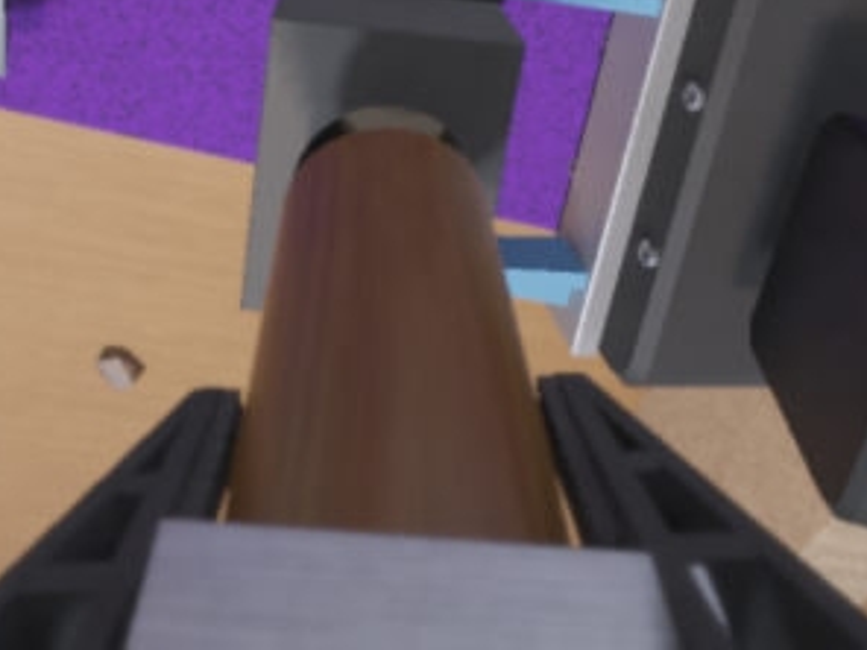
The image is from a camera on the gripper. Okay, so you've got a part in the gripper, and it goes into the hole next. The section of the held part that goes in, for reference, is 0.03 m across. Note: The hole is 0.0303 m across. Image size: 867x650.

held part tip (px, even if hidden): [385, 212]
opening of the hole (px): [382, 190]
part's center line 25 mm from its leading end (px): [389, 344]
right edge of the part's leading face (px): [473, 204]
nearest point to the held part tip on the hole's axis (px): [387, 238]
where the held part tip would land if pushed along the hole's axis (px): [381, 166]
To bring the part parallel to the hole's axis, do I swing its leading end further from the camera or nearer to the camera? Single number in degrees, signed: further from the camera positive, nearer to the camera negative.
3
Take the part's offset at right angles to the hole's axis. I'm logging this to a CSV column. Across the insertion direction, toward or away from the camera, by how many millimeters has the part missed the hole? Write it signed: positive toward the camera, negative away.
4.4
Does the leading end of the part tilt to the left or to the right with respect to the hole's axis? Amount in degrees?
right, 2°
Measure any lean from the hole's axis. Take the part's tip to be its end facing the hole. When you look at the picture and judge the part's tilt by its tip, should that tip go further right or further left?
The tip should go further left.
